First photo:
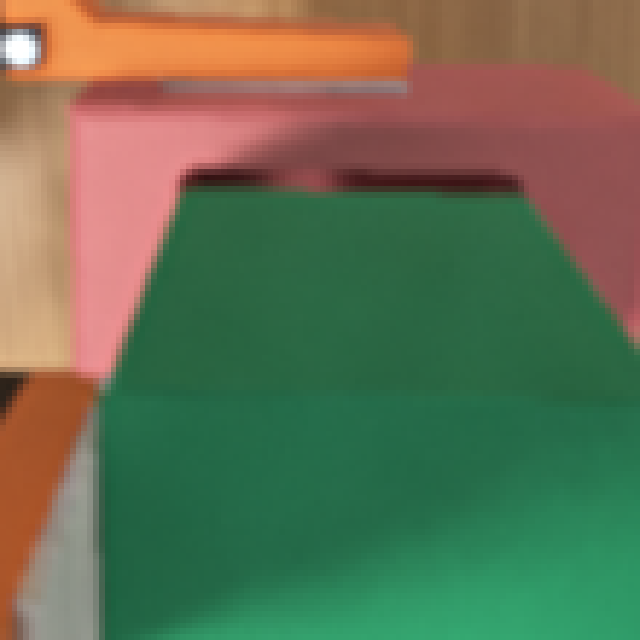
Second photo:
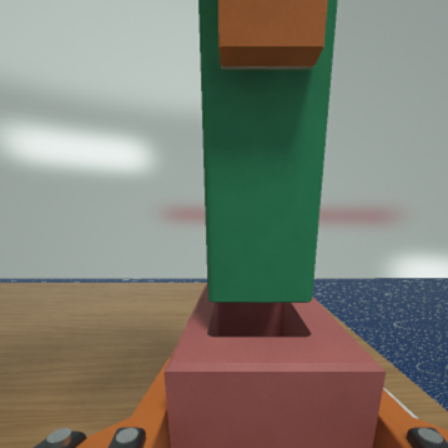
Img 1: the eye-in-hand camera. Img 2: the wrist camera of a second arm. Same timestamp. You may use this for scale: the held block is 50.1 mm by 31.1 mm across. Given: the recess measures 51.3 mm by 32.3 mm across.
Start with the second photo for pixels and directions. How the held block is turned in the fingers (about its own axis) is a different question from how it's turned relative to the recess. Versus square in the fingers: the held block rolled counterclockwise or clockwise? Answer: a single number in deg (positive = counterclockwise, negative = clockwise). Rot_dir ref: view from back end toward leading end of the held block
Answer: 0
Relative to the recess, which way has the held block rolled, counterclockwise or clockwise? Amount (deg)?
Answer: 0 degrees
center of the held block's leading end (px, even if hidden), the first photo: (351, 297)
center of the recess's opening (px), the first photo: (348, 274)
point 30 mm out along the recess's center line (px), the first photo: (358, 346)
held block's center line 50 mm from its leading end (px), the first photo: (372, 453)
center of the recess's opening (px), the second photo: (254, 309)
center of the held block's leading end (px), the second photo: (255, 283)
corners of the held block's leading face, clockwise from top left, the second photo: (219, 271), (283, 271), (311, 302), (209, 302)
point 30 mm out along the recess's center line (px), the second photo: (256, 230)
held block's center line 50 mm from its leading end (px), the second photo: (258, 133)
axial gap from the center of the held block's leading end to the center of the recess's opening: 10.5 mm
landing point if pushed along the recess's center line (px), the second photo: (254, 309)
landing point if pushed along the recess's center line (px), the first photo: (348, 274)
